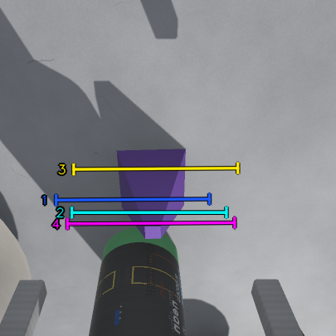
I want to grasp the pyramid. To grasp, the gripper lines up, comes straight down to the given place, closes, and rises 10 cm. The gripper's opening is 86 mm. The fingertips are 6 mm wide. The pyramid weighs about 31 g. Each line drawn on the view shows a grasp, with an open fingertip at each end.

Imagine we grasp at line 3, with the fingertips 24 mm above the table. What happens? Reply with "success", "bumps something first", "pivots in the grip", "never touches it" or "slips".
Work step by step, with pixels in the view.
Open fingertips: (73, 169) and (237, 168)
Way in: clear.
Between the pads: nothing. They close 5 mm to the side of it.
Answer: never touches it
